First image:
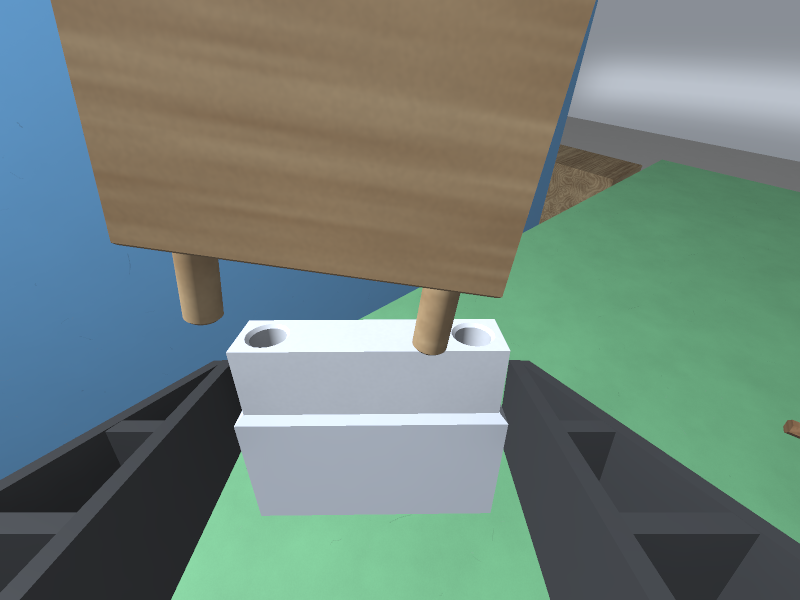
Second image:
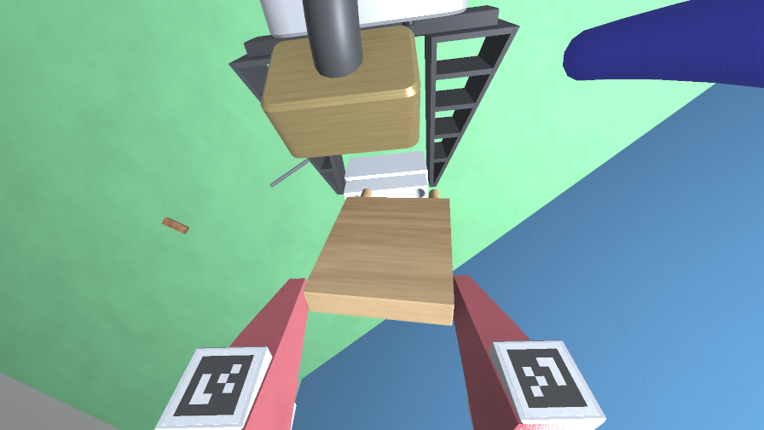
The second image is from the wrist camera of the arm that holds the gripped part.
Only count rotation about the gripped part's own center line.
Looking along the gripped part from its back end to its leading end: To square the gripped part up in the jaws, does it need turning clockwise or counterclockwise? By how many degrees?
Clockwise, 5 degrees
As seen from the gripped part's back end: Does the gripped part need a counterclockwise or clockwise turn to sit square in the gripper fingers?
Clockwise
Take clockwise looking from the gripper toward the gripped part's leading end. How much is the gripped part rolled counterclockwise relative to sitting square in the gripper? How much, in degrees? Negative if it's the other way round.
5
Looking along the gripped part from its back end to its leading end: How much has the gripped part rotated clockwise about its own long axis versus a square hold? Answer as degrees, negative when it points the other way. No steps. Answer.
-5
